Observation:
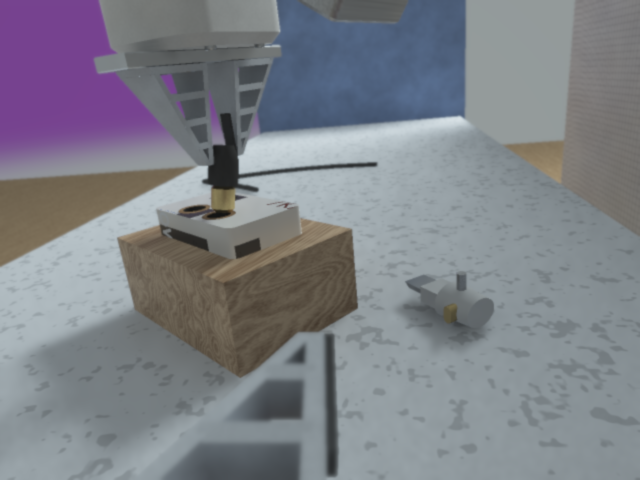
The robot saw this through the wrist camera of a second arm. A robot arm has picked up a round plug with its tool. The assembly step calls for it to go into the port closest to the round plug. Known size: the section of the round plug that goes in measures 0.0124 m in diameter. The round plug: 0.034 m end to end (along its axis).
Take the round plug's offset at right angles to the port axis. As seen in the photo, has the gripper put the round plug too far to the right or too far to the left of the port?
It has put it too far to the right.

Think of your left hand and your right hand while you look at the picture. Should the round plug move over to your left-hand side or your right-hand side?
It should move over to the left-hand side.

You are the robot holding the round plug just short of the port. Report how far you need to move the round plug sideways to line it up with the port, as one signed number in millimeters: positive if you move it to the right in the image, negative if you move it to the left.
-2.3 mm

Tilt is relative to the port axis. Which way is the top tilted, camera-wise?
Away from the camera.

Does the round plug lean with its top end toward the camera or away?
away

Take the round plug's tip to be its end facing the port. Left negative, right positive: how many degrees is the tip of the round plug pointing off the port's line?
-10°

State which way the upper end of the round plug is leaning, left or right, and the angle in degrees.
Right, 10 degrees

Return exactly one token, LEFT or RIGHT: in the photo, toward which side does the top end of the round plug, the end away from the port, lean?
RIGHT
